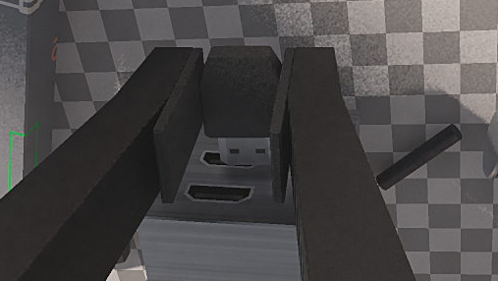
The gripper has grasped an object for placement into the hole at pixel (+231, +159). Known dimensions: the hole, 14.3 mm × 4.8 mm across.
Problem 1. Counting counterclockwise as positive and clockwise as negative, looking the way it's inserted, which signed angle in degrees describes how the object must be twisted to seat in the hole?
-5°
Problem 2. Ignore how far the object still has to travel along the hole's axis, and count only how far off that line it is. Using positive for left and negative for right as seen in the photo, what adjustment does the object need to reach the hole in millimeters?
+4 mm
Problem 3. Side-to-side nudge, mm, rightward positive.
-4 mm
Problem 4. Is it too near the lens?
Yes
